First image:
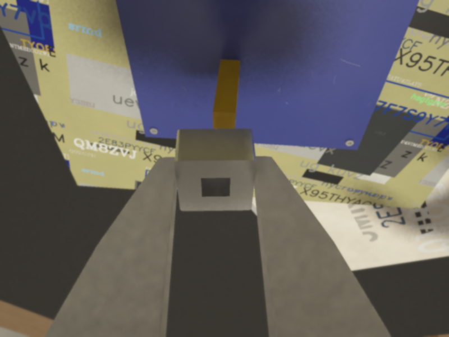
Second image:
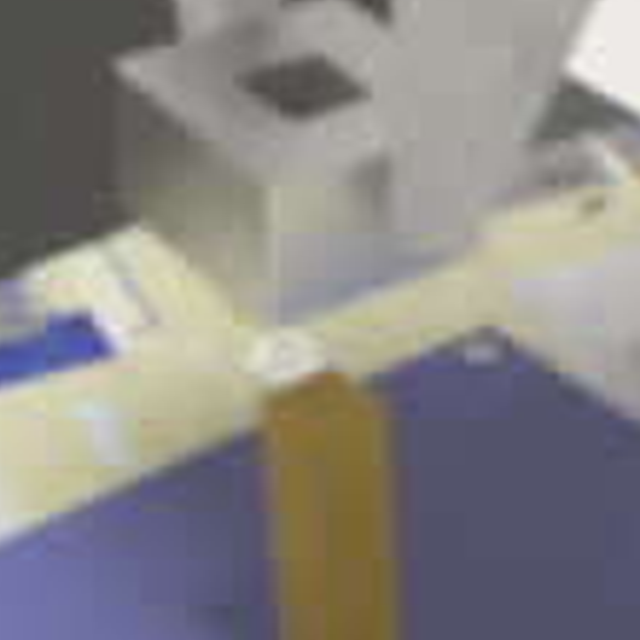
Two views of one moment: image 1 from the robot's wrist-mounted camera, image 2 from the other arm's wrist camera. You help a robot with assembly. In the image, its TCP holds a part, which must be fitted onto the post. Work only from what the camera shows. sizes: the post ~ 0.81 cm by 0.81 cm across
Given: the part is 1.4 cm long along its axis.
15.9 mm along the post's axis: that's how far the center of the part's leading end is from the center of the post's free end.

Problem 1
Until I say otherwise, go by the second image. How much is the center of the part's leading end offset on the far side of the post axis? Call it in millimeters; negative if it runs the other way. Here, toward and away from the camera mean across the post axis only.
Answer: +1.3
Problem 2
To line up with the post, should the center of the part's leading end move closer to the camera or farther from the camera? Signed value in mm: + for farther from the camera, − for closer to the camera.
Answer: -1.3
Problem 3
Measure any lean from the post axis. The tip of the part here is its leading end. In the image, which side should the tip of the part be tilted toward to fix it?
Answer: Right
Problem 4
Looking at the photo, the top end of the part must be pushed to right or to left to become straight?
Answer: left
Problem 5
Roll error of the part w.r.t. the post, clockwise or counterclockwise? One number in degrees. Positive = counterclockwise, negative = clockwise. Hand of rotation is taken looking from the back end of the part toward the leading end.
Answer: 0.0
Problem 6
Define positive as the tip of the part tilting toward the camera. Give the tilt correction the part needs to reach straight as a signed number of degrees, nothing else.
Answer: 3.4
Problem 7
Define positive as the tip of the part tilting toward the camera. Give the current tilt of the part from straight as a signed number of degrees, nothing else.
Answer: -3.4
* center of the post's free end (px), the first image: [223, 123]
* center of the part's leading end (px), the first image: [215, 155]
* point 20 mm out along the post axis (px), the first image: [218, 164]
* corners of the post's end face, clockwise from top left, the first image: [215, 116], [232, 117], [231, 129], [215, 128]
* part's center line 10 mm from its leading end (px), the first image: [215, 177]
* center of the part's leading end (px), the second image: [299, 228]
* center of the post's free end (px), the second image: [320, 388]
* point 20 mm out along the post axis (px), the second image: [306, 193]
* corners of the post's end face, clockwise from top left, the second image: [275, 386], [328, 363], [366, 390], [313, 414]
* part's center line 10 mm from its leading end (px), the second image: [303, 129]
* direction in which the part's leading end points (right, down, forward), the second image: [-0.06, 0.75, 0.65]
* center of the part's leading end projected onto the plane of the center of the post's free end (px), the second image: [311, 381]
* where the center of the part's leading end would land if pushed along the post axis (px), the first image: [219, 122]
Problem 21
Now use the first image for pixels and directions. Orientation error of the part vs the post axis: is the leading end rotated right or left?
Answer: left
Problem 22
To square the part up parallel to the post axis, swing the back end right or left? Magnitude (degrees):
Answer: left, 5.6°
